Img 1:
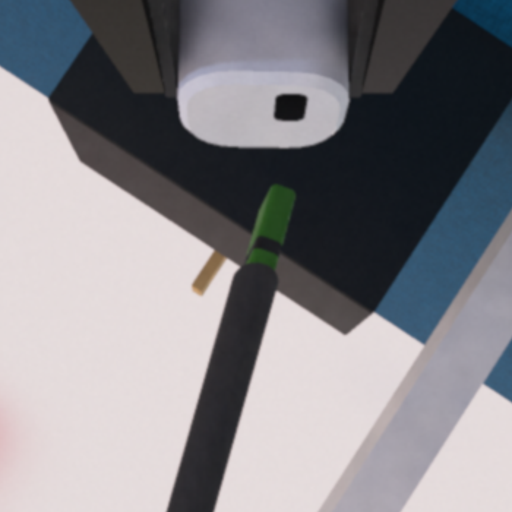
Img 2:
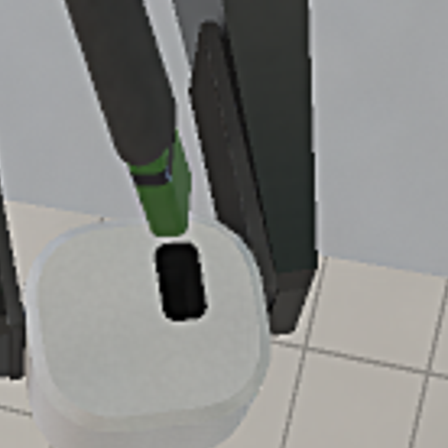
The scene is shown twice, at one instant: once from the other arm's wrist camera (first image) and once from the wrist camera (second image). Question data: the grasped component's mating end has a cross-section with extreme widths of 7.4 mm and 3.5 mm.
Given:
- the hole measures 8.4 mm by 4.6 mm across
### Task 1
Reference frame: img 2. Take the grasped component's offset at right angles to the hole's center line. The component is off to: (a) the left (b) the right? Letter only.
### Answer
a
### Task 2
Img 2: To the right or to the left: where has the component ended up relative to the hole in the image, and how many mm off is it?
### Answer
To the left, 2.9 mm
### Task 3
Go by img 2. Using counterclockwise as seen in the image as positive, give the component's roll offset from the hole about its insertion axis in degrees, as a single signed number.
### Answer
-12
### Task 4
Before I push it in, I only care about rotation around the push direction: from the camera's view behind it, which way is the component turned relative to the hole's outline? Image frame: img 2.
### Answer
Clockwise
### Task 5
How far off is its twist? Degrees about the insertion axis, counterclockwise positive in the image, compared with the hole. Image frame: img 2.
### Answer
-12
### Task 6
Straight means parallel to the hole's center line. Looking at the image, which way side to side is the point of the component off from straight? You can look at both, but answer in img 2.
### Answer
Right
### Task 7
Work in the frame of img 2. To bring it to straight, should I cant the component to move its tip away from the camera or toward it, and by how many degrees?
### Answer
Tip away from the camera, 10°
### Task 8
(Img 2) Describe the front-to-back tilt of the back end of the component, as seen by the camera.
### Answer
Leaning away from the camera
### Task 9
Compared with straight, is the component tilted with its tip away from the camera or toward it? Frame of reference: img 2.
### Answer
It's tilted with its tip toward the camera.
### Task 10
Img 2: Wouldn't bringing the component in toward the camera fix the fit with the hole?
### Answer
Yes
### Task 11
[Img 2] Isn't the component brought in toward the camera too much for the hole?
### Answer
No
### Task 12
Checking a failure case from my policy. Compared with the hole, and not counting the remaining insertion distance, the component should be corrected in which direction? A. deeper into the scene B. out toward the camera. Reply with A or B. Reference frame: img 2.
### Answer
B
